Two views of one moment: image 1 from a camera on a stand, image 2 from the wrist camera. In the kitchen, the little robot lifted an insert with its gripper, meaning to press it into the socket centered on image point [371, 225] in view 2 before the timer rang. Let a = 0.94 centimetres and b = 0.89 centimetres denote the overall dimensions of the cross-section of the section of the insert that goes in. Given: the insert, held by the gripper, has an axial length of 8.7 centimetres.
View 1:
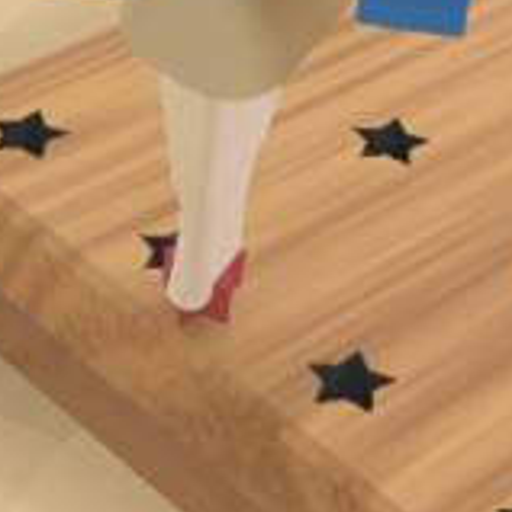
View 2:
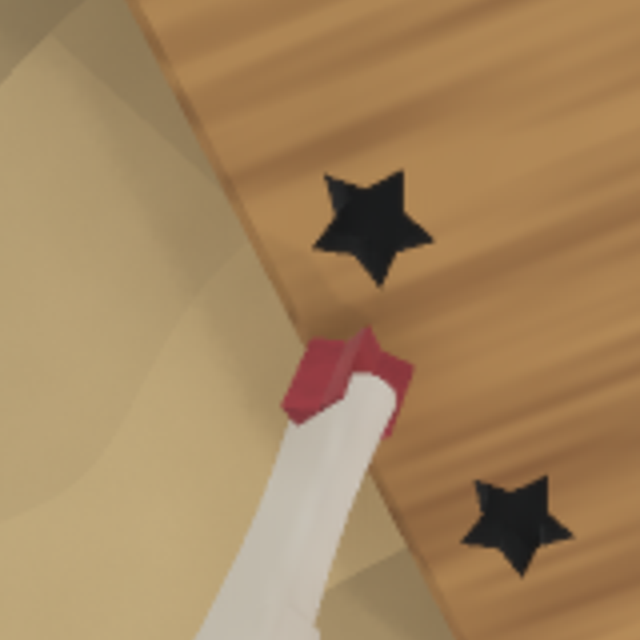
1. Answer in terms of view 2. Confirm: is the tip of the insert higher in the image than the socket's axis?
No
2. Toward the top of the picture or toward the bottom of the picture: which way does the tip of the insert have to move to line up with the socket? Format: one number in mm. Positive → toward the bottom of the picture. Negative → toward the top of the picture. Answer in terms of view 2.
-11.9
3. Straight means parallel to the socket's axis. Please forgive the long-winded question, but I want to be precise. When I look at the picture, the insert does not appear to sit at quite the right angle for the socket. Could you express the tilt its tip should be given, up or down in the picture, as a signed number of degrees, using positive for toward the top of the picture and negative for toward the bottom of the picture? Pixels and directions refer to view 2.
-21°
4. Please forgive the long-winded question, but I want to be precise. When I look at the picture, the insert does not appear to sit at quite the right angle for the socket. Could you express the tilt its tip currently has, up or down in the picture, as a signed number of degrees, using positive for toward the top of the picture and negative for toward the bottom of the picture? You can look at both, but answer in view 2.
+21°
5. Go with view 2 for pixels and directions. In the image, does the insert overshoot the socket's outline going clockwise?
No.
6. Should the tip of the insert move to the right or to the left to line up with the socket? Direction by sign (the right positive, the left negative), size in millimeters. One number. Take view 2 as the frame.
+1.2
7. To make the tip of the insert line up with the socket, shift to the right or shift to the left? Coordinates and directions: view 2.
Right
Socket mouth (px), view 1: (178, 250)
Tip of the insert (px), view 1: (201, 296)
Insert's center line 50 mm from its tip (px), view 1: (231, 68)
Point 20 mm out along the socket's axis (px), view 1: (182, 121)
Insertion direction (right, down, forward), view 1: [-0.11, 0.78, 0.62]
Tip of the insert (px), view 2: (362, 363)
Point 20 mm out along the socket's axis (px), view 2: (316, 289)
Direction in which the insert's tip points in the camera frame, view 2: [0.10, -0.68, 0.73]
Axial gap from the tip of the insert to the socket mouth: 2.6 mm
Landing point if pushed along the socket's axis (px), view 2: (368, 353)
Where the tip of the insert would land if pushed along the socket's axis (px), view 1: (200, 312)
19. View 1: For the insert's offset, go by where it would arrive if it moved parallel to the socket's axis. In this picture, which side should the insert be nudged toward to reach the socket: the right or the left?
It should be nudged toward the left.
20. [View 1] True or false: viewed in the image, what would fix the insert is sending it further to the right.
False
